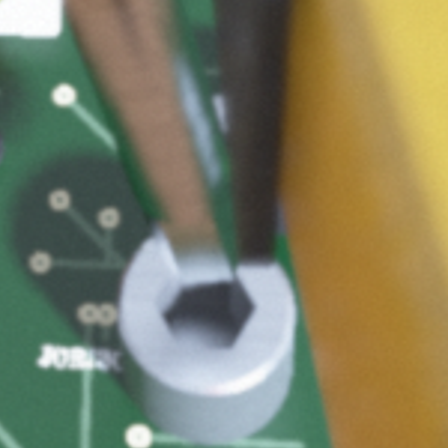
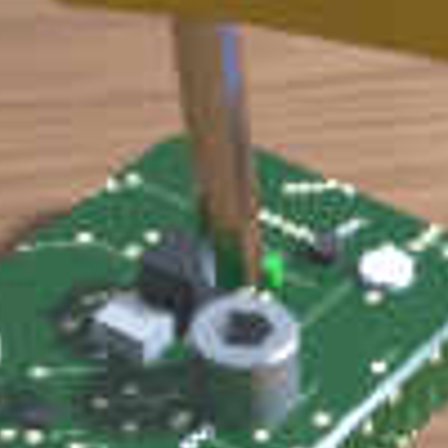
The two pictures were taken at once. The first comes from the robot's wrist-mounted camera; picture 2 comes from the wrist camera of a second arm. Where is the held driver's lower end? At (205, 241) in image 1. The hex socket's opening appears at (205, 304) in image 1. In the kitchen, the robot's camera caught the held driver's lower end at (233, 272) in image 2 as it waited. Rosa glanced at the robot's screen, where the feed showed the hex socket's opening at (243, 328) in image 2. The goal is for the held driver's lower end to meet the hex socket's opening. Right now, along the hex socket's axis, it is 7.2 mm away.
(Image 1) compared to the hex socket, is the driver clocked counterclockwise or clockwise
counterclockwise
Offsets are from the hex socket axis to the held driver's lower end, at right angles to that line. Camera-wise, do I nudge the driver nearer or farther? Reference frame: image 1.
nearer
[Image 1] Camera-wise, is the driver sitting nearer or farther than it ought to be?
farther
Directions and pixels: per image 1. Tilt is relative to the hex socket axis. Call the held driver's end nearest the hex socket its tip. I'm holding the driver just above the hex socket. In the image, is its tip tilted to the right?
Yes
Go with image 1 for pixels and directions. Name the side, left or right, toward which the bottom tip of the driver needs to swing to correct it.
left
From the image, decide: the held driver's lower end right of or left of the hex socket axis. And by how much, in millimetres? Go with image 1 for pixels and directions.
0 mm
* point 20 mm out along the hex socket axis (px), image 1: (204, 173)
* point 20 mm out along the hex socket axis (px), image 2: (244, 181)
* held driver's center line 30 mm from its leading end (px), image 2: (209, 60)
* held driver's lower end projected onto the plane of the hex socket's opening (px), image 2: (233, 323)
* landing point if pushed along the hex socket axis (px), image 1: (205, 285)
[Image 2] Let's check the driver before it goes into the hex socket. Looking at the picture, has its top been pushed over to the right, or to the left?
Left
